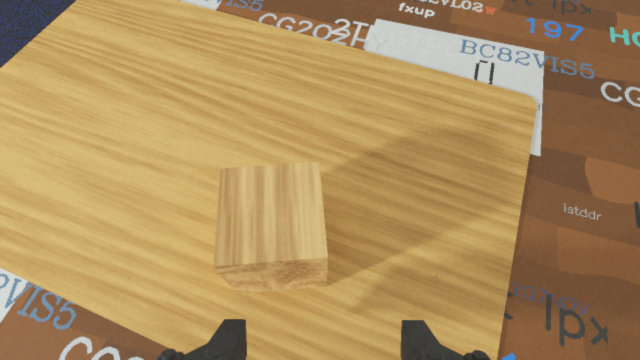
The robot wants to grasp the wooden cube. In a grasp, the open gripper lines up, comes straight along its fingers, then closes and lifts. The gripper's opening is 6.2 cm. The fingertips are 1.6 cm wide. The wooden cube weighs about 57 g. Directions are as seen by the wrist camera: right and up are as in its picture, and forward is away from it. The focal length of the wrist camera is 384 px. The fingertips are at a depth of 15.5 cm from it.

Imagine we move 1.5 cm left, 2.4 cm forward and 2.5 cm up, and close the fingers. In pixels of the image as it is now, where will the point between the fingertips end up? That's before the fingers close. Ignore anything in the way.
(289, 263)

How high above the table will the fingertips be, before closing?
2.1 cm

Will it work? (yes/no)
yes

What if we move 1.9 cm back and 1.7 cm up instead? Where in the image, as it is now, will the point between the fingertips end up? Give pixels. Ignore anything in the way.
(324, 313)

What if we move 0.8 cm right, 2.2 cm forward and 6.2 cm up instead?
(340, 183)
